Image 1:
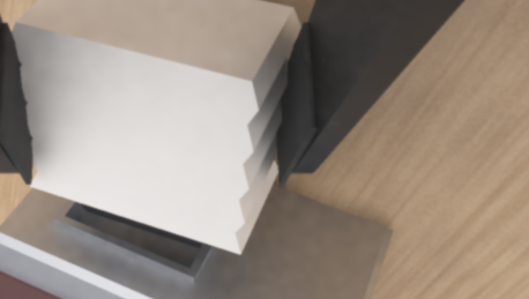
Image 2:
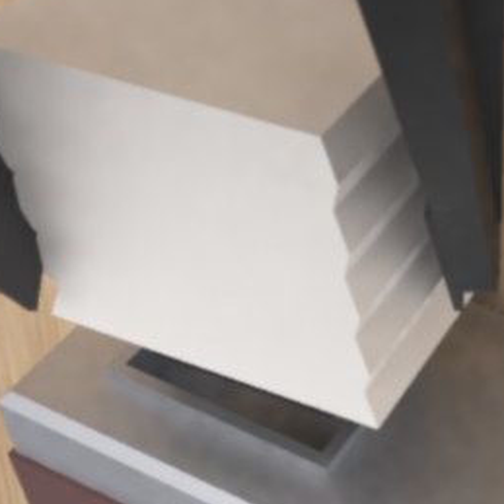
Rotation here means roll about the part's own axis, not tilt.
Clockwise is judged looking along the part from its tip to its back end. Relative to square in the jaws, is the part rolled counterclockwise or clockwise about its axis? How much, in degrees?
23° counterclockwise
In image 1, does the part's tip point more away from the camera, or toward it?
Away
